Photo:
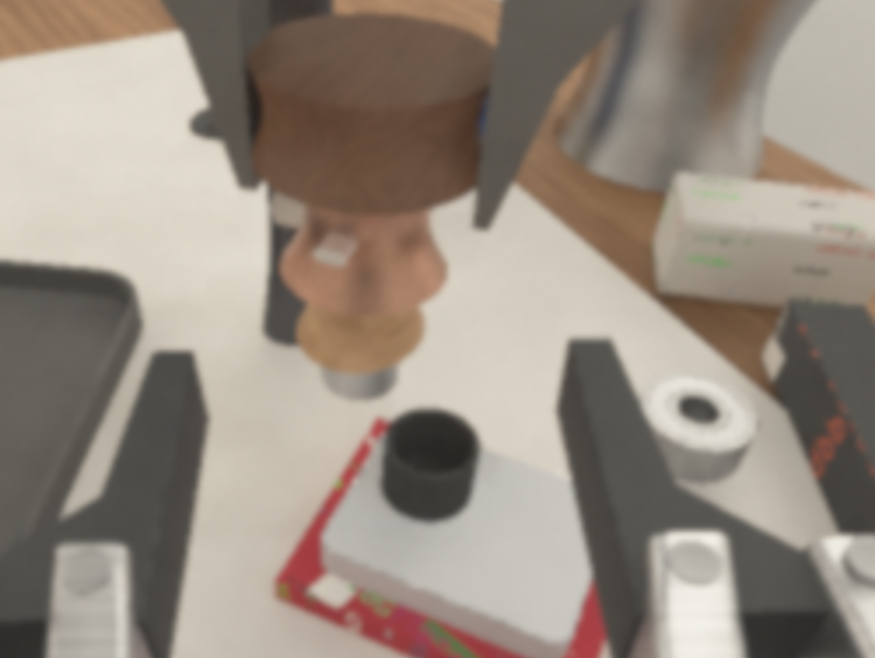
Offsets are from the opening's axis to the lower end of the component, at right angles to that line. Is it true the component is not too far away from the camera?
No
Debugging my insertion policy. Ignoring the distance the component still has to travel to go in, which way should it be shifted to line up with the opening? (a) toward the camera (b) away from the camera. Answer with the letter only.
a
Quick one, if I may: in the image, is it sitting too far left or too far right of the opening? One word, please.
left
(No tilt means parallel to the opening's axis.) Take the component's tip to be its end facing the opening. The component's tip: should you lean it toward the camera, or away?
away
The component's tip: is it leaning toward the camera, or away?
toward
